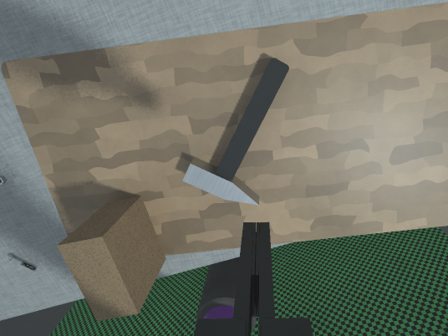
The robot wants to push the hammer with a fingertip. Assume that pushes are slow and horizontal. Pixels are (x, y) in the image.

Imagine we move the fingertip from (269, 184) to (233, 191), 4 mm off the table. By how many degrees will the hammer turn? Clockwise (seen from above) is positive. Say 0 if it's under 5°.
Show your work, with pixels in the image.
In the image, it goes mostly left.
The center of mass is at (220, 176).
The push's line passes below the center of mass.
Pushing left, below the center of mass, turns it clockwise.
Answer: 30
